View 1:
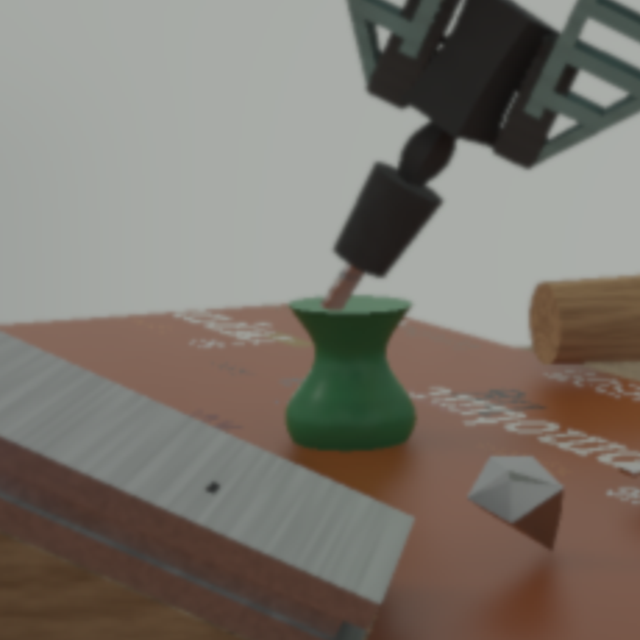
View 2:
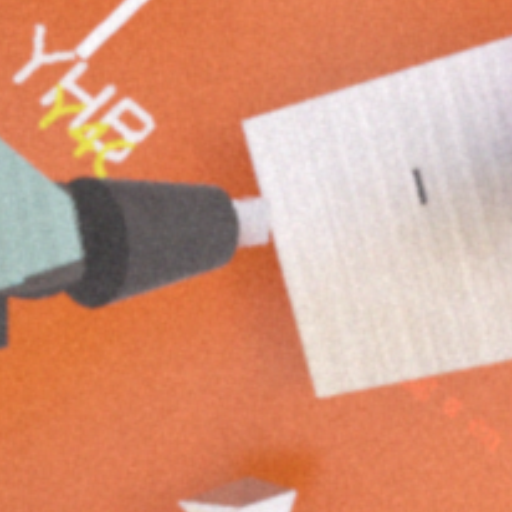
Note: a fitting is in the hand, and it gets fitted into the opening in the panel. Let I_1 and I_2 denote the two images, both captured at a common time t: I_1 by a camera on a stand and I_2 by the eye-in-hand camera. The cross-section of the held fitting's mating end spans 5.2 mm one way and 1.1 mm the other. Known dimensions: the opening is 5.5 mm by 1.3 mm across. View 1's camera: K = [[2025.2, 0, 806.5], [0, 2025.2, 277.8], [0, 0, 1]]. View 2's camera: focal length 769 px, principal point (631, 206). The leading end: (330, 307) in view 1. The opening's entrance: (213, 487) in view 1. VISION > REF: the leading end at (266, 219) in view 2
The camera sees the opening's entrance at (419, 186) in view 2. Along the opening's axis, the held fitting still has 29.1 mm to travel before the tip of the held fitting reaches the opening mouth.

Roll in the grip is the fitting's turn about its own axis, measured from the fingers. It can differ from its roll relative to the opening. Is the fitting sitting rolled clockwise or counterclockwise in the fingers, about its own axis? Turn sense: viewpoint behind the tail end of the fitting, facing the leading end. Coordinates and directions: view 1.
clockwise
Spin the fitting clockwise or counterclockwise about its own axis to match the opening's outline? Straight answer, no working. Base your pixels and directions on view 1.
counterclockwise
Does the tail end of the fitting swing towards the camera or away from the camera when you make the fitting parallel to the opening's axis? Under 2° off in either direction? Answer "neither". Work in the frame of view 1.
away
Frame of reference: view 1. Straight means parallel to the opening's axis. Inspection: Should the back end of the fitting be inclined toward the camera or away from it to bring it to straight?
The back end should be inclined 2.6° away from the camera.
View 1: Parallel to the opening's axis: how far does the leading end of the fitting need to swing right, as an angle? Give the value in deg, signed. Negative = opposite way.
+6.3
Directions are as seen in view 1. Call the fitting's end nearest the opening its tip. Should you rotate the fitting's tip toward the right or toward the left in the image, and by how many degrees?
Toward the right, 6.3°
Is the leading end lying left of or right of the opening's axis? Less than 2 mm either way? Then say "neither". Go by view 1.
right
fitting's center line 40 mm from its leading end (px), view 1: (487, 58)
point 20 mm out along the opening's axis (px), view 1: (275, 356)
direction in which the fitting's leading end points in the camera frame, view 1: [-0.54, 0.83, 0.10]
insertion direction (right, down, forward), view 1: [-0.44, 0.89, 0.08]
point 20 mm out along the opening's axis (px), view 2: (339, 198)
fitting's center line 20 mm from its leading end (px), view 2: (90, 242)
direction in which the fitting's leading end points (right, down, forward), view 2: [0.34, -0.08, 0.94]
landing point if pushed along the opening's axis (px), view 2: (398, 197)
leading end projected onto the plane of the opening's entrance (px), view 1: (240, 497)
